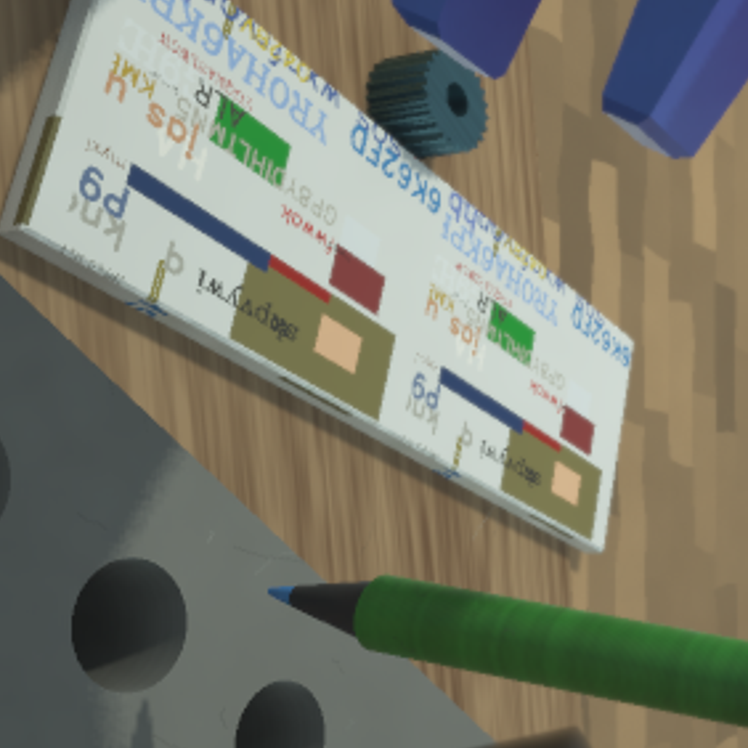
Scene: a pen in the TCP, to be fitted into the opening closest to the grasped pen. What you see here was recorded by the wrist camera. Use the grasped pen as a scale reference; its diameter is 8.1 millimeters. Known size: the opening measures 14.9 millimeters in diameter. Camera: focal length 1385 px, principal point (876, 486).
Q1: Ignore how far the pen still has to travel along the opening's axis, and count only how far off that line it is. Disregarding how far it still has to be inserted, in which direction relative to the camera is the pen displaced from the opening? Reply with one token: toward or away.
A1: away
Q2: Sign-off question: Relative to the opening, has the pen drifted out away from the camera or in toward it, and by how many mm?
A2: Out away from the camera, 3.6 mm
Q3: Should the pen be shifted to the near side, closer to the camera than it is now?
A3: Yes
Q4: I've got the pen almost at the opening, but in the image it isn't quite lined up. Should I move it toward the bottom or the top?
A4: bottom
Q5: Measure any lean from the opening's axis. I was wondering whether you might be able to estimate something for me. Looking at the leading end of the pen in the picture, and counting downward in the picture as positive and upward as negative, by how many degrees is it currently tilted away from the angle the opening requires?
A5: -10°
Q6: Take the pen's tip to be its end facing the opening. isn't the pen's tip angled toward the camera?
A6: yes
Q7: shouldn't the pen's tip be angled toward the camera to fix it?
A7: no
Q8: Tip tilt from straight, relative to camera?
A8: 3° toward the camera.
